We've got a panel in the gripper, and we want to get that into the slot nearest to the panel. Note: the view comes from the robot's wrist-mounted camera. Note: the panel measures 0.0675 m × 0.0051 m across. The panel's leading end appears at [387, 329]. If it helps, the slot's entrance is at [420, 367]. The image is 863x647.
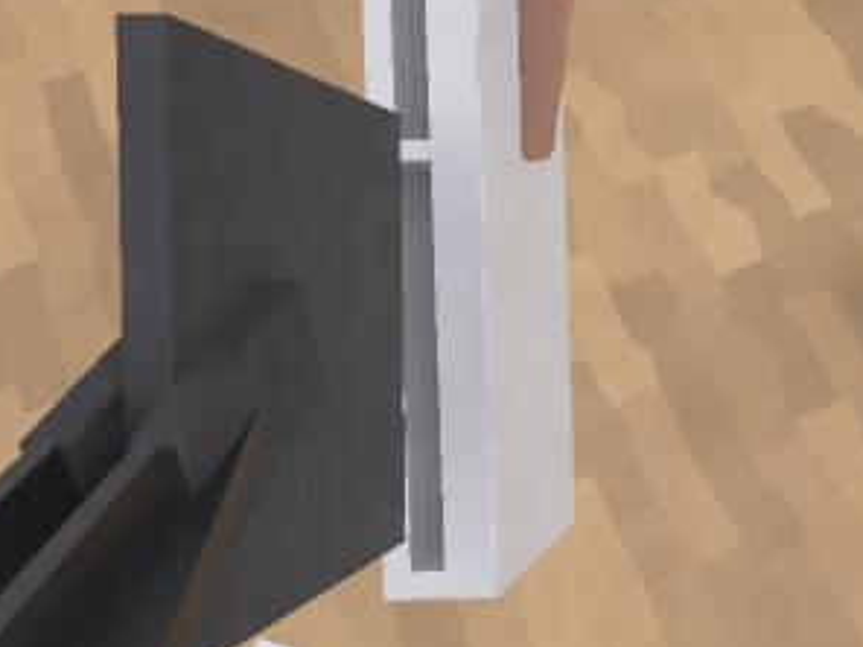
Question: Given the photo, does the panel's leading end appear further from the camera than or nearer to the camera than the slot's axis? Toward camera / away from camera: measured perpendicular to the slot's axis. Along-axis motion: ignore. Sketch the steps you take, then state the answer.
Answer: Leading end at [387, 329], slot at [420, 367]
Gap along the axis ≈ 8.2 mm
Pushed straight in, it lands at [404, 327]
Its miss has a component of 9.8 px further from the camera
Scale that way ≈ 6.06 px/mm
Offset = 9.8 / 6.06 = 1.6 mm
=> Further

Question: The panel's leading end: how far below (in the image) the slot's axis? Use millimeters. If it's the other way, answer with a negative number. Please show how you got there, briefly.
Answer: Leading end at [387, 329], slot at [420, 367]
Gap along the axis ≈ 8.2 mm
Pushed straight in, it lands at [404, 327]
Its miss has a component of 41.4 px toward the top of the picture
Scale that way ≈ 6.07 px/mm
Offset = 41.4 / 6.07 = 6.8 mm
=> -6.8

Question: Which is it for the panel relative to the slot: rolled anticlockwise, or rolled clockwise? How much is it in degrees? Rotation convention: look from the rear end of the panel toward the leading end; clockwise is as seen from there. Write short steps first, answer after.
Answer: Across its leading end, its midline runs from [384, 114] to [390, 541]
Matched to the slot, that would run from [379, 114] to [395, 541]
So it's rolled about 1° clockwise
=> 1 degree clockwise
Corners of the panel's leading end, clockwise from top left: [368, 114], [401, 114], [406, 541], [374, 541]
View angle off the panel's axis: 19 degrees
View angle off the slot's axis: 18 degrees
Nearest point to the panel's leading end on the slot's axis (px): [404, 370]
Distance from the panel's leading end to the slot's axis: 7.0 mm
